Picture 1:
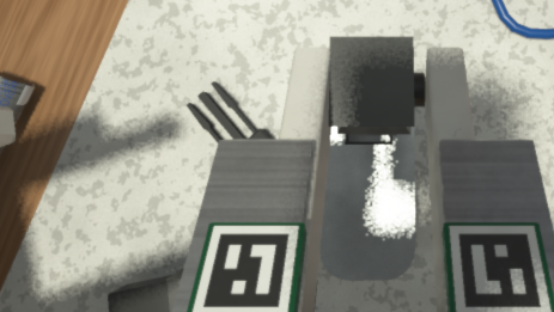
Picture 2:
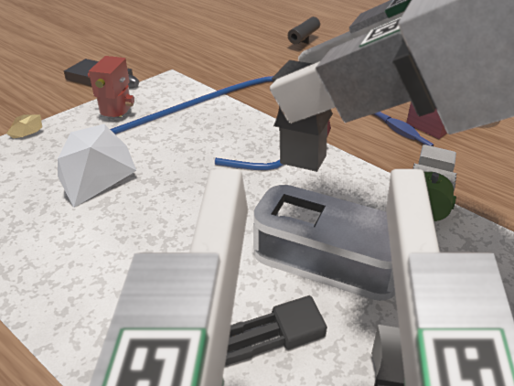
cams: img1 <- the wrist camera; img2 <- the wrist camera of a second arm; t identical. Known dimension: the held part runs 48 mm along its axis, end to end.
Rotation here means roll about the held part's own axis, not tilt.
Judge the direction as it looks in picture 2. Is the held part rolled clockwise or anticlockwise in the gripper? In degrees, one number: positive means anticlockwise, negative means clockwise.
0.0
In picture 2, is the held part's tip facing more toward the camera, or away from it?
away
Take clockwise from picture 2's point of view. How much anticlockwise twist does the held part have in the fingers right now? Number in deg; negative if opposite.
0.0
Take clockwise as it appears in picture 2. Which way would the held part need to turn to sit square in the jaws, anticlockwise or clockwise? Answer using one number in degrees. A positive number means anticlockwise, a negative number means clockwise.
0.0
